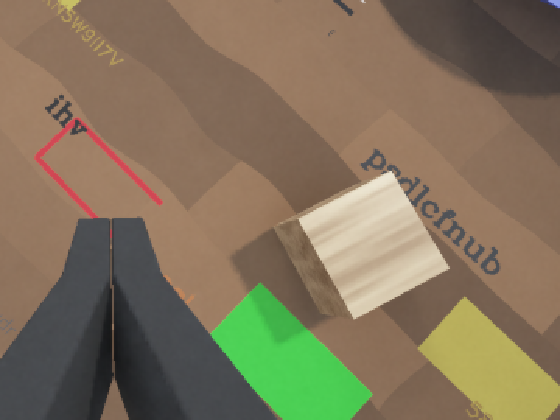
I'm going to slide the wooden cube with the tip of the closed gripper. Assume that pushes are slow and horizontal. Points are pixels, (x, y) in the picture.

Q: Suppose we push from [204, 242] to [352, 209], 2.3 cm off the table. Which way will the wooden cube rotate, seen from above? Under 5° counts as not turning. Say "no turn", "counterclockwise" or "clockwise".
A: clockwise

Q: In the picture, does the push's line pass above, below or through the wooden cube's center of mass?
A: Above it

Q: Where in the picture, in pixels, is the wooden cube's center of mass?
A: [354, 245]
